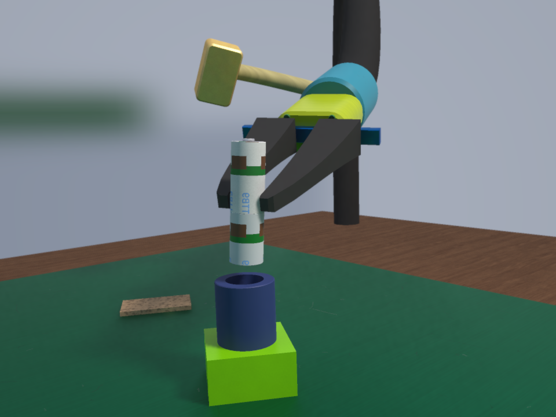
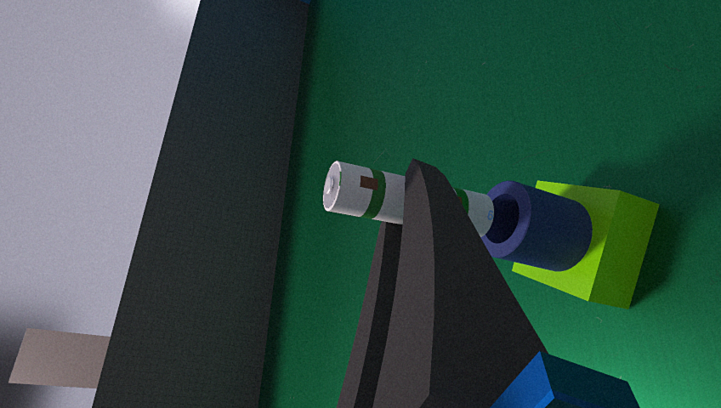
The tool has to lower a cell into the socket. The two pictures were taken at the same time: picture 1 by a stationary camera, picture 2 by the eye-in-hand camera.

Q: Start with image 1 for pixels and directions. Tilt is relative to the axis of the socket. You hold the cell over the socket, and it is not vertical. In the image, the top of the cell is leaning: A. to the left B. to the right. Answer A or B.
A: B

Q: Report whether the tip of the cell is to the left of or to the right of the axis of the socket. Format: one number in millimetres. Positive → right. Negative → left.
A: 1

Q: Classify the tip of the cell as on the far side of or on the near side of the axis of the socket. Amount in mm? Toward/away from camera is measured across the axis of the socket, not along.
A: near side, 1 mm
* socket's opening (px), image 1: (244, 279)
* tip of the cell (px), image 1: (246, 261)
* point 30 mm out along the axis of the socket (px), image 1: (242, 225)
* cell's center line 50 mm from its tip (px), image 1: (248, 169)
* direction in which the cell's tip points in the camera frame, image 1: [-0.03, 0.99, 0.14]
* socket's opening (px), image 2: (500, 218)
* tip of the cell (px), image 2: (480, 216)
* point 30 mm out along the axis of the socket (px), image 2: (441, 202)
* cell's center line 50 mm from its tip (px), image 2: (369, 193)
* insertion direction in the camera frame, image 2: [0.89, 0.23, 0.39]
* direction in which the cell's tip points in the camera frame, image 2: [0.92, 0.18, 0.36]
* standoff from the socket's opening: 10 mm
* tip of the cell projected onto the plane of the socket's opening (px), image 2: (498, 221)
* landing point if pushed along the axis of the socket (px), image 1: (247, 279)
